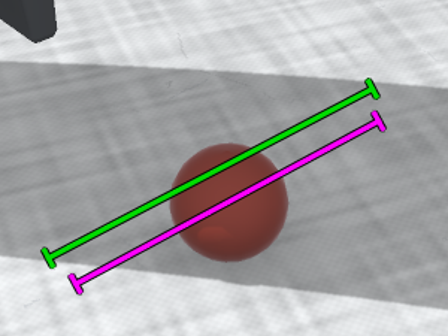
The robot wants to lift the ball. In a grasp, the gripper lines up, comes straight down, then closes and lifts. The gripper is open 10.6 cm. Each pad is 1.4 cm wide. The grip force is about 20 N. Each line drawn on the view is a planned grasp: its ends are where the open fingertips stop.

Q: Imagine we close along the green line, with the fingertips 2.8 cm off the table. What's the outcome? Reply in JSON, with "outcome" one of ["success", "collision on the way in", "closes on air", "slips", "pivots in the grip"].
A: {"outcome": "slips"}
